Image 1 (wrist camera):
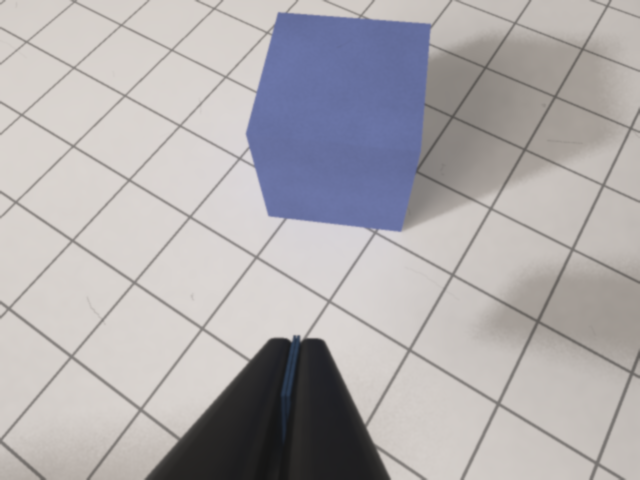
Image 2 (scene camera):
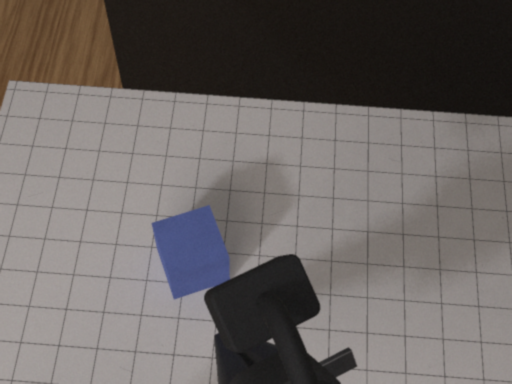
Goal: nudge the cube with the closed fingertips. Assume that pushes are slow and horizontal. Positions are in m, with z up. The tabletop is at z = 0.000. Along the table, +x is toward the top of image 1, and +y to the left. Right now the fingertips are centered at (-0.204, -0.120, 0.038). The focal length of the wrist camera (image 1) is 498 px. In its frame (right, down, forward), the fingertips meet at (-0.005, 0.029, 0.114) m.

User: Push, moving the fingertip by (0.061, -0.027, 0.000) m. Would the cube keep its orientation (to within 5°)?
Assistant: No.

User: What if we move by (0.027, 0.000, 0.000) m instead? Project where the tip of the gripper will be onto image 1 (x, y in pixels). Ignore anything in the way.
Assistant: (299, 260)

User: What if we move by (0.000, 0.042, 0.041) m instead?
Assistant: (12, 317)

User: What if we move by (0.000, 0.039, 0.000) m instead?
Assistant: (128, 369)
